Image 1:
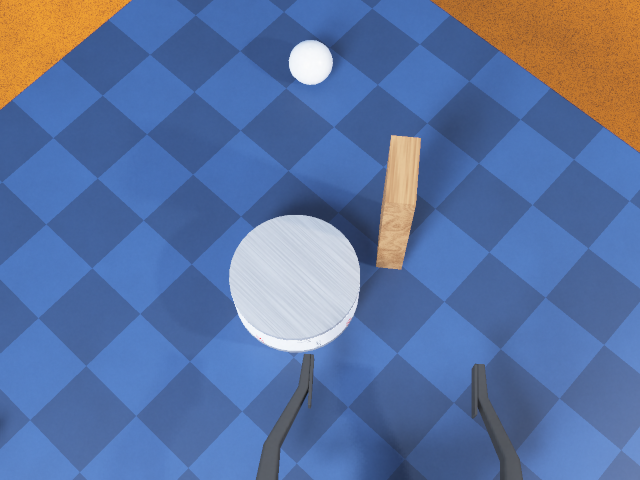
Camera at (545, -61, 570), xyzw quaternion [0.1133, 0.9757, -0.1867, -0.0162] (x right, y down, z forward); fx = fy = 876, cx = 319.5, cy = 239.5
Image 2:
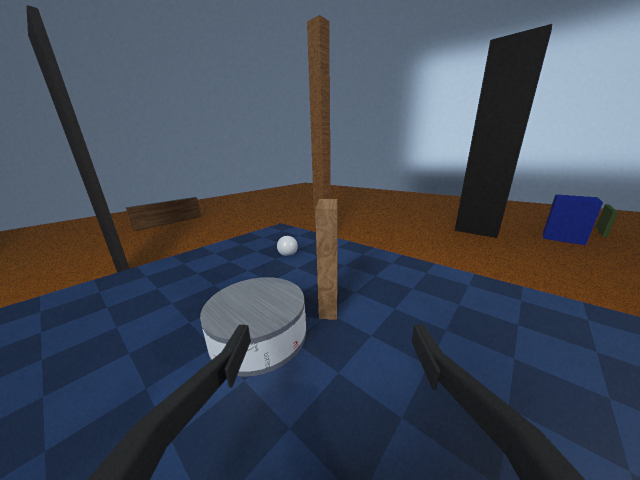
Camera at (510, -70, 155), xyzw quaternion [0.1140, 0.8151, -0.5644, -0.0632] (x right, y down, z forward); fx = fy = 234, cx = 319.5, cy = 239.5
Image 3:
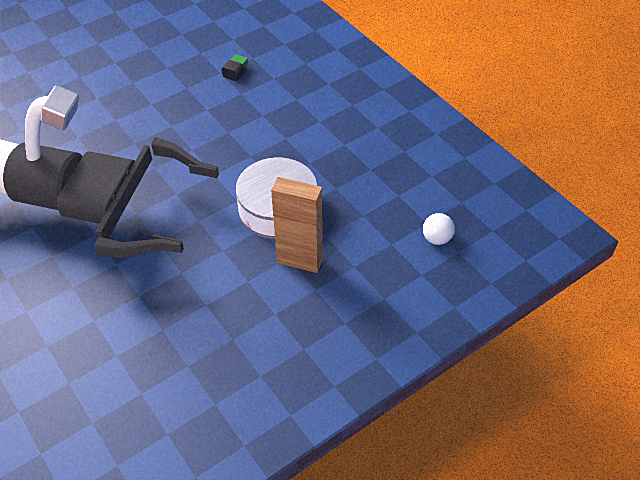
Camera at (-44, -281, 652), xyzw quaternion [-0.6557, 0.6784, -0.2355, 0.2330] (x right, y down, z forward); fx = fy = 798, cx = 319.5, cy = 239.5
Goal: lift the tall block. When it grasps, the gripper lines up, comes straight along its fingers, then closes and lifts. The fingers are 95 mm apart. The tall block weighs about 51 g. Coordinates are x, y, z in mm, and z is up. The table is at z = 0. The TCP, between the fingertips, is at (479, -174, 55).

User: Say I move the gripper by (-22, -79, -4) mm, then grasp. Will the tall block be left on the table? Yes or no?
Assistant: No

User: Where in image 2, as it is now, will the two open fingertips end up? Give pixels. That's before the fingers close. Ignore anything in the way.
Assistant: (275, 271) and (379, 270)
